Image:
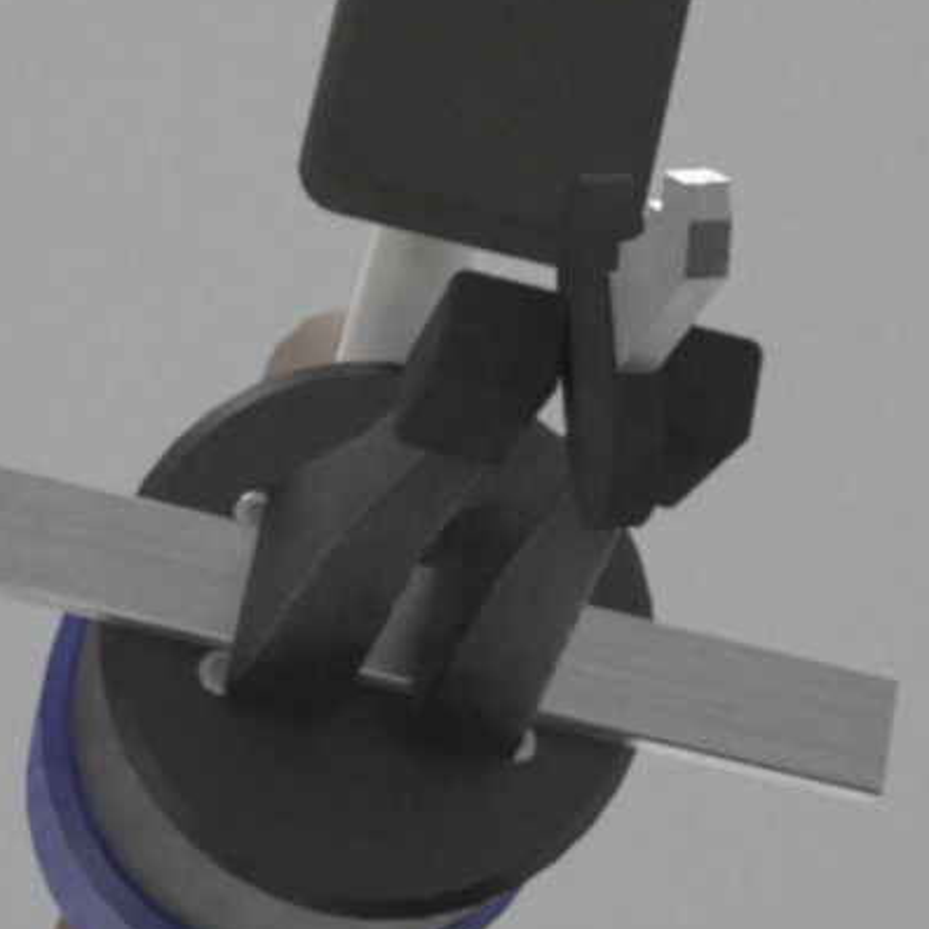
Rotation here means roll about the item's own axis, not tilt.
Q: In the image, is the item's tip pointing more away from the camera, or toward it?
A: Toward

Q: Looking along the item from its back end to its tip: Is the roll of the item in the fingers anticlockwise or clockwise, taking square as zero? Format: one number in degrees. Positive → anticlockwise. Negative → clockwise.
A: -16
